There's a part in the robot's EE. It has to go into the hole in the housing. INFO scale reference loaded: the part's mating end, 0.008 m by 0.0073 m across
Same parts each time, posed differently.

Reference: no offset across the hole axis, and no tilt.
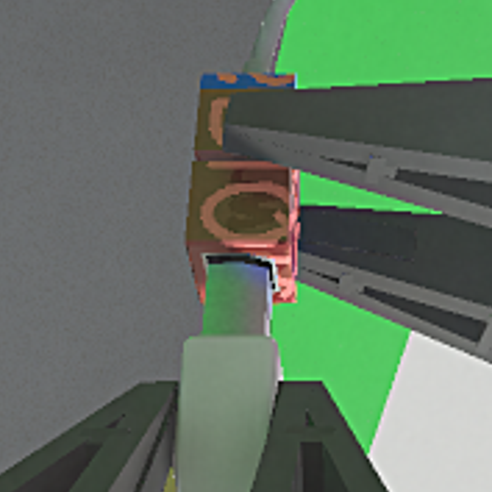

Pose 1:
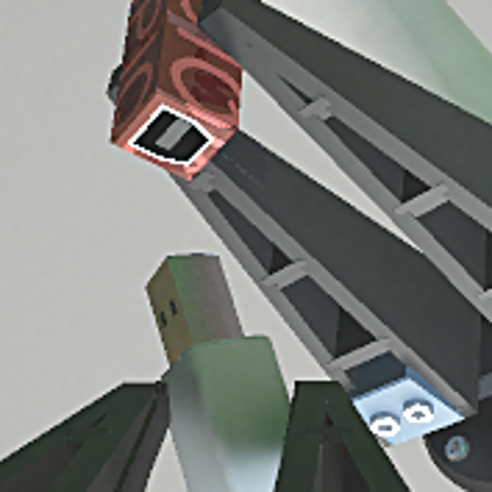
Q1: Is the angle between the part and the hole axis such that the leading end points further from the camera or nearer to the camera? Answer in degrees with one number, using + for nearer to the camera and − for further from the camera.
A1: +12

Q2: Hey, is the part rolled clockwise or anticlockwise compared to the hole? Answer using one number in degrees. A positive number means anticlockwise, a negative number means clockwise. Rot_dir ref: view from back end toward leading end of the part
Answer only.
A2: +11

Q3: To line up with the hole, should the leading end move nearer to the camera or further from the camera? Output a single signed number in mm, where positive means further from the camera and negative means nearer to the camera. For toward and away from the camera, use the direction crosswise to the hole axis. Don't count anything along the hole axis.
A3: +7.0
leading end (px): (182, 267)
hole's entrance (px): (173, 138)

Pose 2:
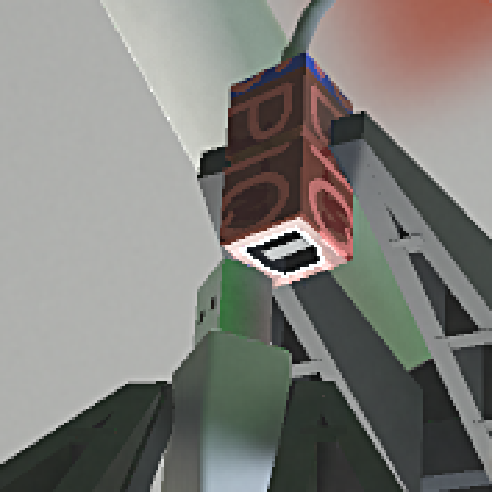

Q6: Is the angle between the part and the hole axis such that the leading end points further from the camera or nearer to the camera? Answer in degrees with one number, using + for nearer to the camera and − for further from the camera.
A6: -2

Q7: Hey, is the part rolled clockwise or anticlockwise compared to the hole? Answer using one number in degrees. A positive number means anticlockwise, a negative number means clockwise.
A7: +29

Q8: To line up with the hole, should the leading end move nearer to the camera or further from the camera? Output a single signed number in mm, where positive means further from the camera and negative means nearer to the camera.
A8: +6.9
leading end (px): (237, 280)
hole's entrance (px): (286, 254)

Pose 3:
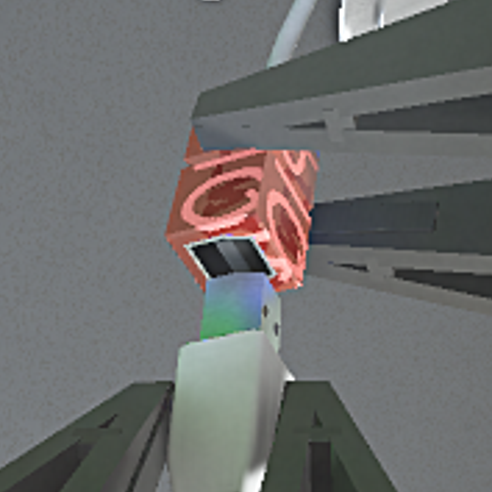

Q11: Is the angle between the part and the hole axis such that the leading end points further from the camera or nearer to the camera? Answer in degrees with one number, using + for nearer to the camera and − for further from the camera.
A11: +1

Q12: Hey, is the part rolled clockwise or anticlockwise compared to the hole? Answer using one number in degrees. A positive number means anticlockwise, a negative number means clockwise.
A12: -3

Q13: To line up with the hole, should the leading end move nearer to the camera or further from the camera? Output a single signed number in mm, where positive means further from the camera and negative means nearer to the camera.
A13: -3.7
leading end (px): (246, 292)
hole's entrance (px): (233, 263)
